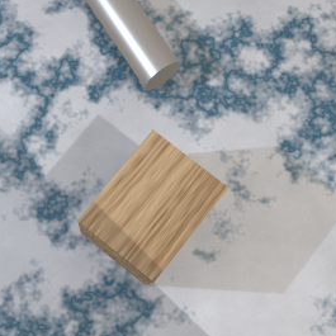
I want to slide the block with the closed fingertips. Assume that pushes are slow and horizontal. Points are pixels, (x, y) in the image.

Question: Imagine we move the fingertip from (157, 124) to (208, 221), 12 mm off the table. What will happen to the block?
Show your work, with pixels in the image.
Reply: In the image, it goes mostly down.
The center of mass is at (148, 212). Projected to the push's height, it's at (146, 216).
The push's line passes right of the center of mass.
Pushing down, right of the center of mass, turns it clockwise.
Answer: It slides, and turns clockwise by about 50° (seen from above).
